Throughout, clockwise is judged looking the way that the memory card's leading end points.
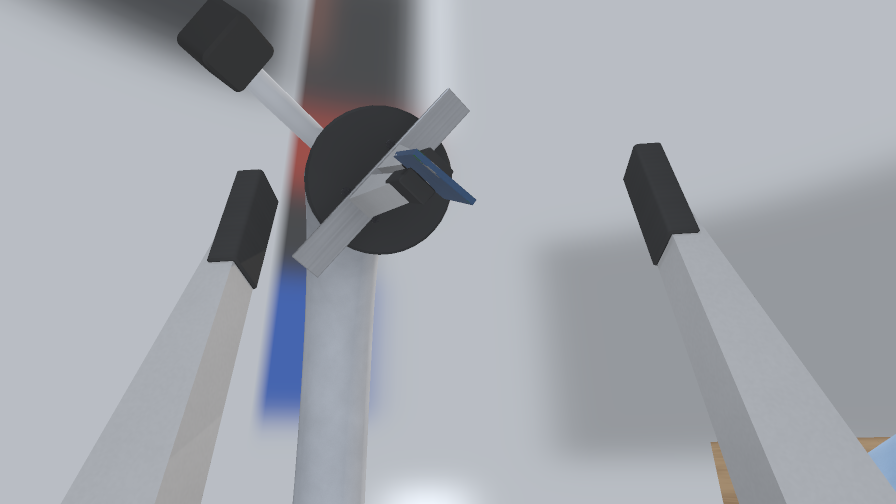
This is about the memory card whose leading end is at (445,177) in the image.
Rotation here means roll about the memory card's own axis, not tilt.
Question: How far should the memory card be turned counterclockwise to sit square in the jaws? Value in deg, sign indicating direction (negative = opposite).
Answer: 5

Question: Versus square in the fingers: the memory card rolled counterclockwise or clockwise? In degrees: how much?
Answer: clockwise, 5 degrees
